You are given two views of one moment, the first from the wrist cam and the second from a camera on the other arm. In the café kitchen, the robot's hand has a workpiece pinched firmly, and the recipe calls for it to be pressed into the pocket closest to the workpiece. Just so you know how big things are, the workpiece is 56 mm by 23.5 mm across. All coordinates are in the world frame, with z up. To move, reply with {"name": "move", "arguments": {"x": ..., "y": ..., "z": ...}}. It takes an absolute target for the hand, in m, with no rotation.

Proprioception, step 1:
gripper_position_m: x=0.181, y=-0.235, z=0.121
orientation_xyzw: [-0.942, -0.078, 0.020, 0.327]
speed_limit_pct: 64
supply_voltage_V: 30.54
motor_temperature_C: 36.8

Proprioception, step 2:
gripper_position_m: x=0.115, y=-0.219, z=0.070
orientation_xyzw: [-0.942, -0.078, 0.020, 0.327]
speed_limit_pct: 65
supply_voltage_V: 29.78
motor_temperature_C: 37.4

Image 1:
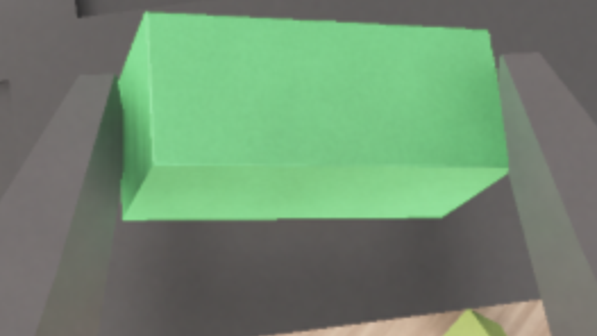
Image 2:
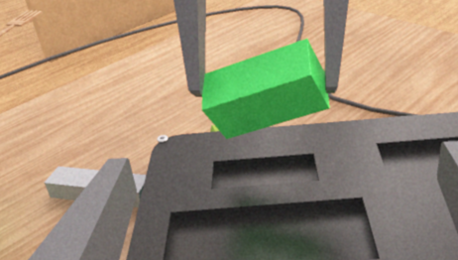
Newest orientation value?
[-0.942, -0.078, 0.020, 0.327]
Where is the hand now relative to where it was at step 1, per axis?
x=-0.066, y=0.016, z=-0.051
